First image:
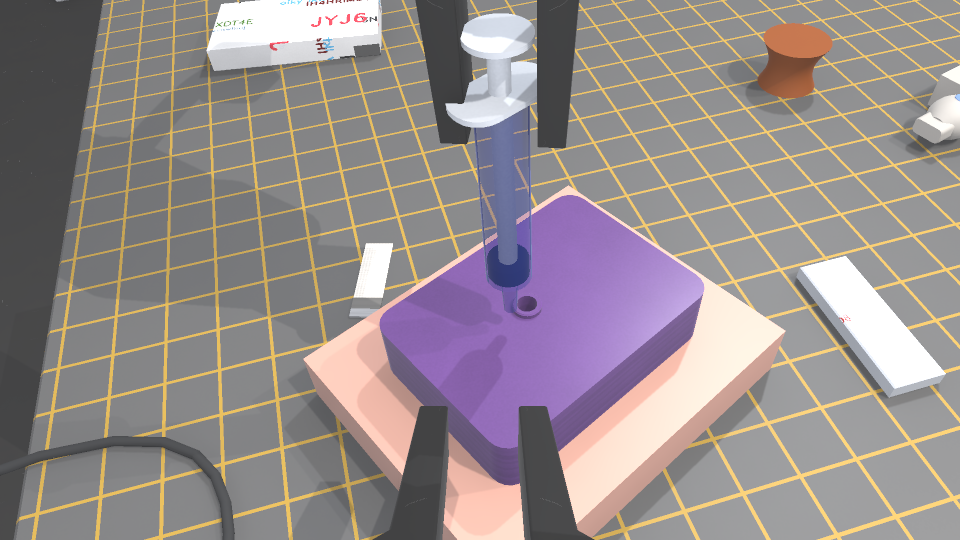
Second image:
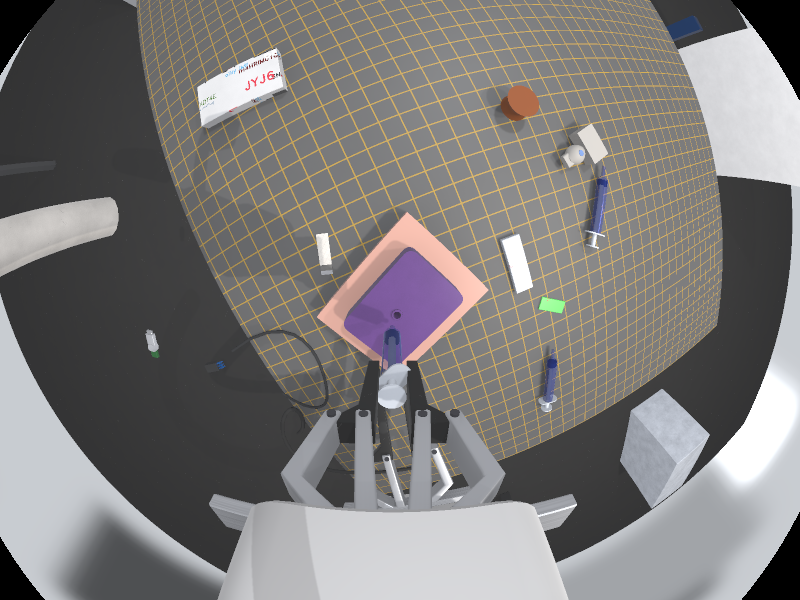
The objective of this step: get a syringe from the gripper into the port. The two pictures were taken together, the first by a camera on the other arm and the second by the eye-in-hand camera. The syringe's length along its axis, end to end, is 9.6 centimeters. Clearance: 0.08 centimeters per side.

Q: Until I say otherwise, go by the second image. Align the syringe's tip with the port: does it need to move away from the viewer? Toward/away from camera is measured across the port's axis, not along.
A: No
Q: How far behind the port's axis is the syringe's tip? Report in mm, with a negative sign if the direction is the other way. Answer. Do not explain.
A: 8.0
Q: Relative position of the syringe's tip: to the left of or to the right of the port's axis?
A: Left
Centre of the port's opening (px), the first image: [526, 303]
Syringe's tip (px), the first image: [510, 308]
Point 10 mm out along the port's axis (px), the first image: [526, 283]
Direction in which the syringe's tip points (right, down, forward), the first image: [0.06, 0.68, 0.73]
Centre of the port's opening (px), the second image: [397, 315]
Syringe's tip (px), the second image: [392, 327]
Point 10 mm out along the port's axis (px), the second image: [397, 319]
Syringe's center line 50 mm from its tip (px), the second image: [392, 356]
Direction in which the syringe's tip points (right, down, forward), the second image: [0.00, -0.34, 0.94]
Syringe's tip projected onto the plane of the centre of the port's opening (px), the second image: [392, 323]
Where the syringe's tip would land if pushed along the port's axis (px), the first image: [511, 322]
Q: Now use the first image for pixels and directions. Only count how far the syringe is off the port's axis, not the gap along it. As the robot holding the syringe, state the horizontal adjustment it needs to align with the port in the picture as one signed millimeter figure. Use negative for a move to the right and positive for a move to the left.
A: -5.3 mm
